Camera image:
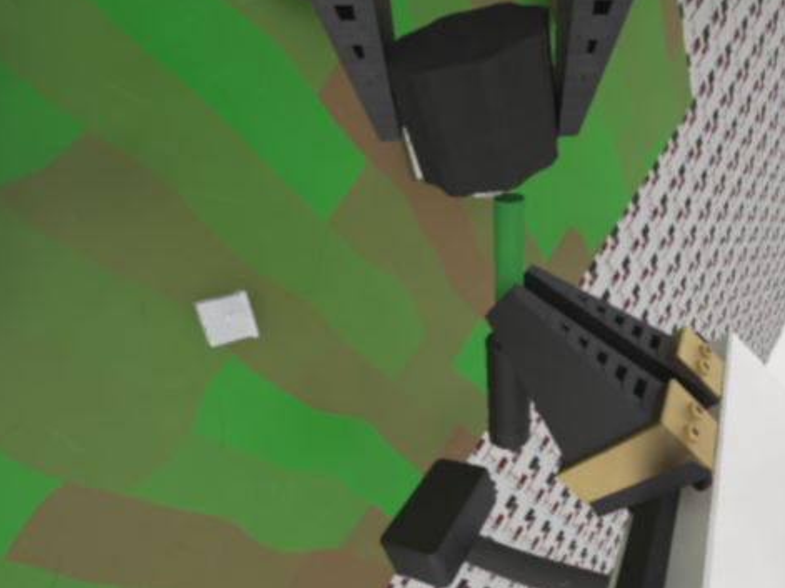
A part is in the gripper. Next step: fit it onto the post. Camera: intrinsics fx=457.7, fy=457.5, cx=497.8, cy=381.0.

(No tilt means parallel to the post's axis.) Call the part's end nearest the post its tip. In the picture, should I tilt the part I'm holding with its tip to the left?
Yes
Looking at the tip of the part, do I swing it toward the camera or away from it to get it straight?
Toward
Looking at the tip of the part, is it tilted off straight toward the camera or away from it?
Away
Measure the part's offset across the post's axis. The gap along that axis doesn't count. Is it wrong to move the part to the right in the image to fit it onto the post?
No
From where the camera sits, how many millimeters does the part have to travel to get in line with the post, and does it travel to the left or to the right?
4 mm, to the right
